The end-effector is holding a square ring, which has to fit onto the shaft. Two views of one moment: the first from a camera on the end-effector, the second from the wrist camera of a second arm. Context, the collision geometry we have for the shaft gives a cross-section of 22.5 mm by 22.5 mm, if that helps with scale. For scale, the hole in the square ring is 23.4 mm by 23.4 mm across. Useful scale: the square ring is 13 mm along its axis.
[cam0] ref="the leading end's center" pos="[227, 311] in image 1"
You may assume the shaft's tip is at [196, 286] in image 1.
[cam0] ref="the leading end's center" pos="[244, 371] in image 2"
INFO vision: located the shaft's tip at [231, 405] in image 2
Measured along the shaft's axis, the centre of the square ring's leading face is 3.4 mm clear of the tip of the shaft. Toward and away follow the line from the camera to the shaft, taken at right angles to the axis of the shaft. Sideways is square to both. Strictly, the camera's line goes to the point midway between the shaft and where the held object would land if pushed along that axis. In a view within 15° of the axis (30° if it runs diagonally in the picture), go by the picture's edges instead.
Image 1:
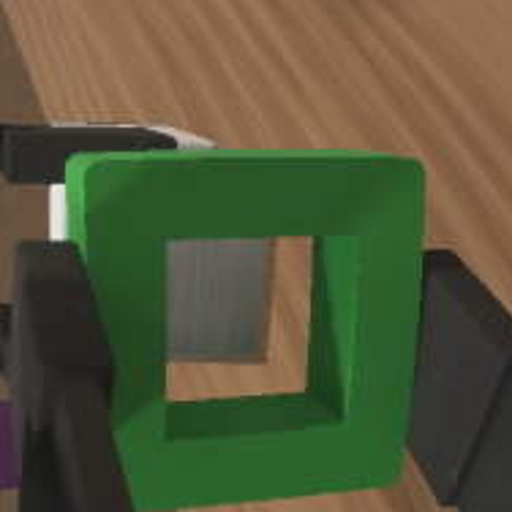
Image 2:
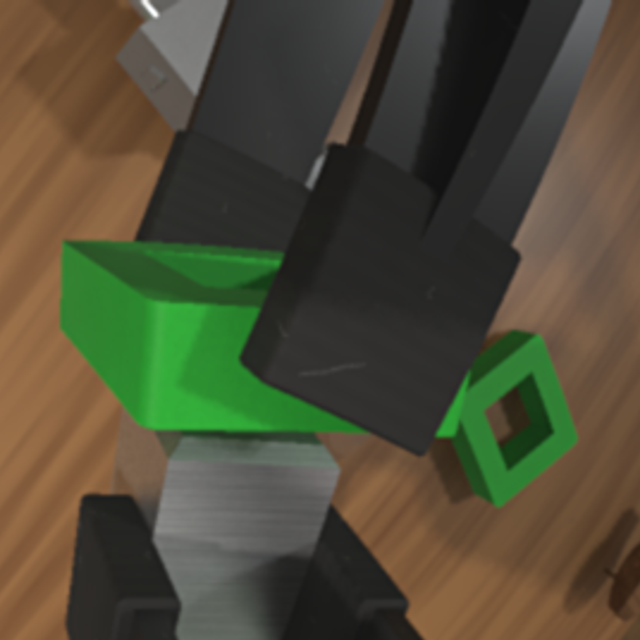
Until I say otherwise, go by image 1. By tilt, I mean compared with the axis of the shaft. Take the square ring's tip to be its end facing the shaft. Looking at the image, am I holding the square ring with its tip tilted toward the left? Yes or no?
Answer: Yes

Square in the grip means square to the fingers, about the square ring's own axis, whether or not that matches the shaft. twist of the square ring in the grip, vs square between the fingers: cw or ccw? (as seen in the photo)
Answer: ccw

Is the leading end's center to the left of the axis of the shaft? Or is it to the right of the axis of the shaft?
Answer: Right

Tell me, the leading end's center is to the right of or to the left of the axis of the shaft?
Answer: Right

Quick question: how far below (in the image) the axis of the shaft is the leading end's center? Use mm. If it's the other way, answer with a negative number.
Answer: 2.4

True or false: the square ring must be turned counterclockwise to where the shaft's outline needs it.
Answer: False

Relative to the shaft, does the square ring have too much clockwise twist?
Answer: No.
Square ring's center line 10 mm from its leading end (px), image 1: [254, 331]
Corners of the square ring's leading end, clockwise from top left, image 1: [63, 153], [374, 149], [357, 447], [71, 472]
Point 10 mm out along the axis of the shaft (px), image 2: [246, 332]
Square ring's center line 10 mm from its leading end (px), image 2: [253, 296]
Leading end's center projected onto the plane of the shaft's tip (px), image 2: [239, 394]
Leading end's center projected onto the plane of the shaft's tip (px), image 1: [222, 304]

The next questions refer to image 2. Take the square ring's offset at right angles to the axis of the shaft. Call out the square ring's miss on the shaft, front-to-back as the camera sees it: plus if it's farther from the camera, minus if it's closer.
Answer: +4.4 mm
